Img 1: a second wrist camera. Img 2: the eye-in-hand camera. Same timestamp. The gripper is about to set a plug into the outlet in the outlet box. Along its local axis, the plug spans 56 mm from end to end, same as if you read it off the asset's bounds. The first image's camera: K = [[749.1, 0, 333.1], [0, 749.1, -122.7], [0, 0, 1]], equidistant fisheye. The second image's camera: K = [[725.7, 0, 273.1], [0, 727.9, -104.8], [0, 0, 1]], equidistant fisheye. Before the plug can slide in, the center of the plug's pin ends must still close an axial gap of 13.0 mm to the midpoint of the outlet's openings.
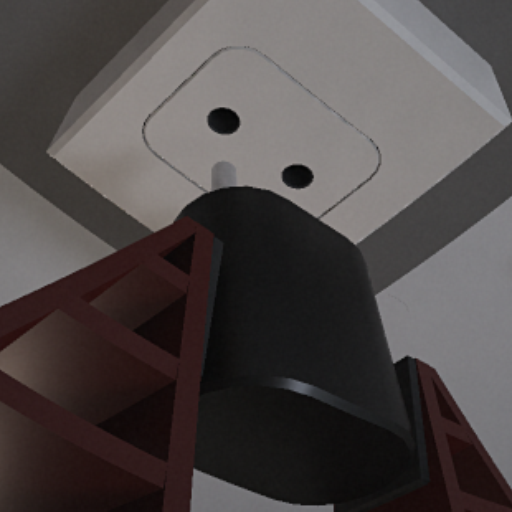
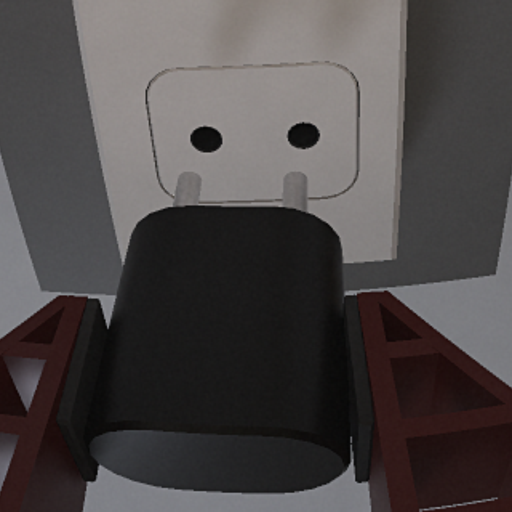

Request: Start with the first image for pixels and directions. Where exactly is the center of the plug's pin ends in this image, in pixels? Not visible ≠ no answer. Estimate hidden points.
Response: (264, 197)

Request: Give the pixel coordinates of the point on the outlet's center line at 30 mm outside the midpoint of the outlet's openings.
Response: (248, 256)

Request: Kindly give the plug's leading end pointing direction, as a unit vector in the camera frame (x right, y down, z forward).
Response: [-0.13, -0.21, 0.97]

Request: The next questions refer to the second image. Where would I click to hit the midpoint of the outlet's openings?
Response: (254, 138)

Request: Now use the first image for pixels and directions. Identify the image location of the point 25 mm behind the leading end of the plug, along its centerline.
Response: (273, 291)

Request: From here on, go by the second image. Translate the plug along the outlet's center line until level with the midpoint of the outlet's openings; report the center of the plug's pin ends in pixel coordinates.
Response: (244, 138)

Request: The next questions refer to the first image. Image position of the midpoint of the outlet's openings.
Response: (261, 149)

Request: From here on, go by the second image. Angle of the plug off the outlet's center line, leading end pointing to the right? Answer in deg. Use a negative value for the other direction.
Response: 2

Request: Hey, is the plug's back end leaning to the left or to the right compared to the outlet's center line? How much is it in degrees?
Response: 2° left

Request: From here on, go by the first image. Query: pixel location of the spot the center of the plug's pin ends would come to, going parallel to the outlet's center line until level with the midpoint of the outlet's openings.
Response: (269, 155)

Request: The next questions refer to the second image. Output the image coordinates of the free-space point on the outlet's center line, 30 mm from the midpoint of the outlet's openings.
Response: (252, 240)

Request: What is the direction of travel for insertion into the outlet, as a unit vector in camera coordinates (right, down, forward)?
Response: [-0.01, -0.26, 0.97]

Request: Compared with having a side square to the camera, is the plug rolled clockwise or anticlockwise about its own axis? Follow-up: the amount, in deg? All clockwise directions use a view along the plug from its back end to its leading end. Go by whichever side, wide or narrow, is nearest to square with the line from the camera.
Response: 8° anticlockwise

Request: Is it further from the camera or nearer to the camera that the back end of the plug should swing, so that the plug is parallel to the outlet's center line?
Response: nearer

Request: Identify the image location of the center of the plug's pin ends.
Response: (242, 178)

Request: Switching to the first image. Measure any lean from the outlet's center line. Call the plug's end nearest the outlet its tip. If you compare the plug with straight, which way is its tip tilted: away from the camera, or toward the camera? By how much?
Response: Away from the camera, 4 degrees
